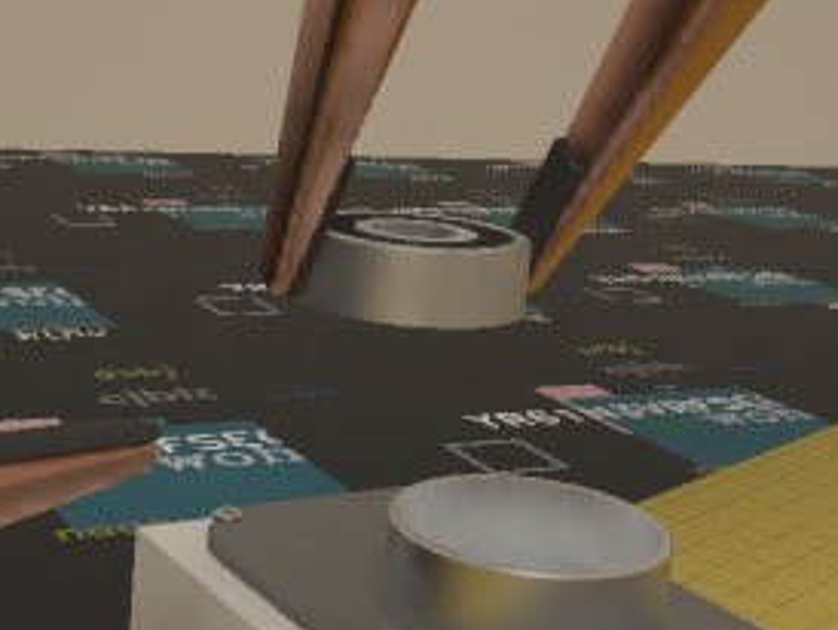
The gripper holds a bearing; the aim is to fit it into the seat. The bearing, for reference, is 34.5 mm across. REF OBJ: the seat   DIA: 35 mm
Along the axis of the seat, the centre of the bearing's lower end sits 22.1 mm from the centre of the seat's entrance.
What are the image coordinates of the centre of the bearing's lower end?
(409, 300)
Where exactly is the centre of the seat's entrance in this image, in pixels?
(529, 520)
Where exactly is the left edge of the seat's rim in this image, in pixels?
(399, 505)
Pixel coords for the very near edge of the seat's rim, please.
(531, 569)
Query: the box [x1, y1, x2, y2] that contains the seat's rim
[399, 477, 662, 571]
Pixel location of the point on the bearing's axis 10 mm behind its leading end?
(415, 235)
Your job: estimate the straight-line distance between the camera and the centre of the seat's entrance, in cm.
20.9 cm
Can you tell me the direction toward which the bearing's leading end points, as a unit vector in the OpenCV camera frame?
[-0.08, 0.98, 0.18]
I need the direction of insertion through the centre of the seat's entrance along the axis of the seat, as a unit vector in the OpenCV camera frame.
[-0.08, 0.98, 0.18]
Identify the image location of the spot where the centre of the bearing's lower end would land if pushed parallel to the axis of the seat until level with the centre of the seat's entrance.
(395, 441)
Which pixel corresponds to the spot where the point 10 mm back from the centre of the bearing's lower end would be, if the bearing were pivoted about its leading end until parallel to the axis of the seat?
(415, 235)
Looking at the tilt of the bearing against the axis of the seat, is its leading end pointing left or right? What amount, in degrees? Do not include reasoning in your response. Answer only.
0°
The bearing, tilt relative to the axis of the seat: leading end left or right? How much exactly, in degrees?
0°
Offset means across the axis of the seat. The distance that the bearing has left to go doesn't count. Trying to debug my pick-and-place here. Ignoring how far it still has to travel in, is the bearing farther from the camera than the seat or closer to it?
Farther
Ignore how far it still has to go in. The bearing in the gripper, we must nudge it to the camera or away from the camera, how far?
To the camera, 28.3 mm.
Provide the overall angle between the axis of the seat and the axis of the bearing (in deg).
0
